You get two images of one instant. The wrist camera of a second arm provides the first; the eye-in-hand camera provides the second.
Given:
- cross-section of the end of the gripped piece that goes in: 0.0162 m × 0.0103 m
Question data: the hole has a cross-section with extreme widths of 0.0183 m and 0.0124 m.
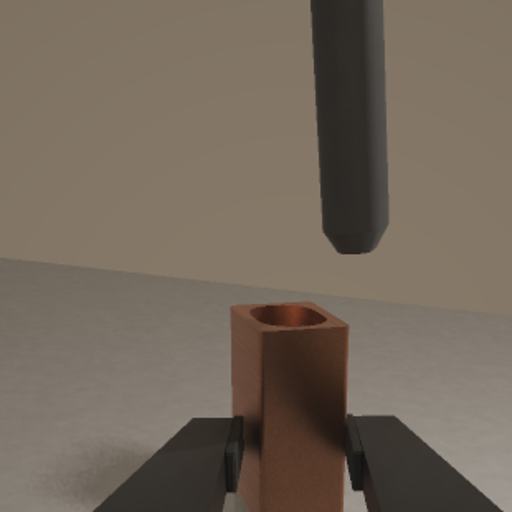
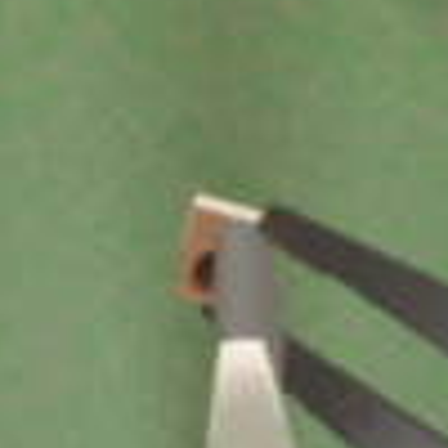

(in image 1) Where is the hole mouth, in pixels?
[287, 315]
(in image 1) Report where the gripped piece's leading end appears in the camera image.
[357, 249]
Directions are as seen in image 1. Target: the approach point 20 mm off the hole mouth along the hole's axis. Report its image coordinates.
[287, 201]
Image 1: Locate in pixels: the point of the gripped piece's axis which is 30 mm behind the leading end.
[350, 70]
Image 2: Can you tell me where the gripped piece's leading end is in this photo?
[244, 242]
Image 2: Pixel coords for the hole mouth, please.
[226, 277]
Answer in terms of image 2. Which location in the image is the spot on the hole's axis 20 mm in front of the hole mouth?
[228, 301]
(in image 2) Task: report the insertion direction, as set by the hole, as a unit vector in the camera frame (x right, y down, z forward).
[0.03, -0.22, 0.97]
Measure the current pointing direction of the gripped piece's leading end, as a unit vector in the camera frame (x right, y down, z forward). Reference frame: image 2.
[0.05, -0.29, 0.95]
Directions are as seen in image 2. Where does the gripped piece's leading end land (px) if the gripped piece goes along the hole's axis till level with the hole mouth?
[243, 230]
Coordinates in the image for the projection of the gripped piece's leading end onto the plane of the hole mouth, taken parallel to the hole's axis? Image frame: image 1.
[355, 311]
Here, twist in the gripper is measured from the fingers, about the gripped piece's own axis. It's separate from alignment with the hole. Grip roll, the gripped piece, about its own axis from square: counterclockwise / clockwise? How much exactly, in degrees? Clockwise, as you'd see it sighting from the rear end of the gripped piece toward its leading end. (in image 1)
Counterclockwise, 31 degrees
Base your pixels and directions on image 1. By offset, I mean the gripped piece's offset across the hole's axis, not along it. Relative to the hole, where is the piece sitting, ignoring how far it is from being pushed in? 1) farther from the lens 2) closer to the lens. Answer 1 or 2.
1
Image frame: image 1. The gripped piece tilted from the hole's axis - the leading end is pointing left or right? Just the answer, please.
Right
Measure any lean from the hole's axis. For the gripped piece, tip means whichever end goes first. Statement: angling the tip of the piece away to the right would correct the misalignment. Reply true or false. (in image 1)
false
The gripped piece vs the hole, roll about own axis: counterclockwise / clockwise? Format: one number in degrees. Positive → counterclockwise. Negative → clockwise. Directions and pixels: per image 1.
-36
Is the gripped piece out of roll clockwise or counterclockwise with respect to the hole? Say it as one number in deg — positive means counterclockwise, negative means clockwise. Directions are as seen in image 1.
-36
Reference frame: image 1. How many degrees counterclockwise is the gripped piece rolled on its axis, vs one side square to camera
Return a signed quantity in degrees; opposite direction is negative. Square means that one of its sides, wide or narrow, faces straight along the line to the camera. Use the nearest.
-15
